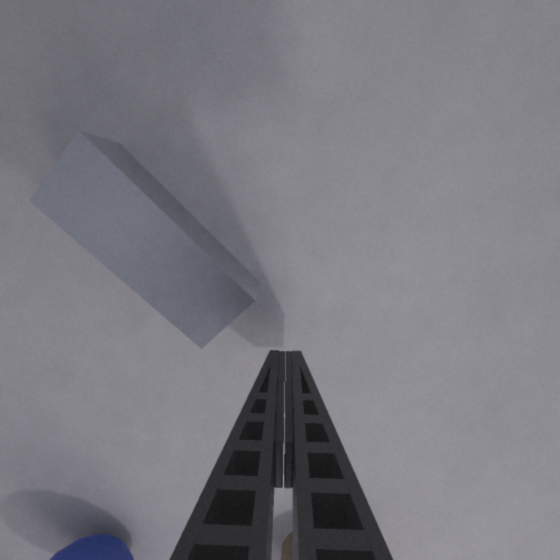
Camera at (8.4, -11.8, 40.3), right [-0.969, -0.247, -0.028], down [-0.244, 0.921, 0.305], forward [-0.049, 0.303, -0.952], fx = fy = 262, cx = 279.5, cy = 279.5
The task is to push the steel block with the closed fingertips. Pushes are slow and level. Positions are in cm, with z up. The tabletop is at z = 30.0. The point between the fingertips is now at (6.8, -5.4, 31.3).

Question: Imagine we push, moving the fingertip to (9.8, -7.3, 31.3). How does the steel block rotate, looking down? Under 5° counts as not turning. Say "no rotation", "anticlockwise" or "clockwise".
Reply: no rotation

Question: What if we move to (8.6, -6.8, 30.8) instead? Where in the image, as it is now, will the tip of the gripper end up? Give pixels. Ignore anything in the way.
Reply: (250, 321)
